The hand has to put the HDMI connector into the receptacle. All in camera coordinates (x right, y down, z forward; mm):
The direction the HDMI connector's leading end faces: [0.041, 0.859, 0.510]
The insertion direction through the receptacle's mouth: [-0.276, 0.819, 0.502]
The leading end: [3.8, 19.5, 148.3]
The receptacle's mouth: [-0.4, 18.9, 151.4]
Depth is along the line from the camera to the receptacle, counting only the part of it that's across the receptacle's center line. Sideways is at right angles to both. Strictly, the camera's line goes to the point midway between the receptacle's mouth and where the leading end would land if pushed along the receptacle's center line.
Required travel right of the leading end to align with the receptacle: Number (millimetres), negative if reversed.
-4.3
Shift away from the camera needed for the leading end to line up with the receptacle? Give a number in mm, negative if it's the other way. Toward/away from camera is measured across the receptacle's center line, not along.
+2.0
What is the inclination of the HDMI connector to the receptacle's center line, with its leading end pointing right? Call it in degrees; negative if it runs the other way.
+18
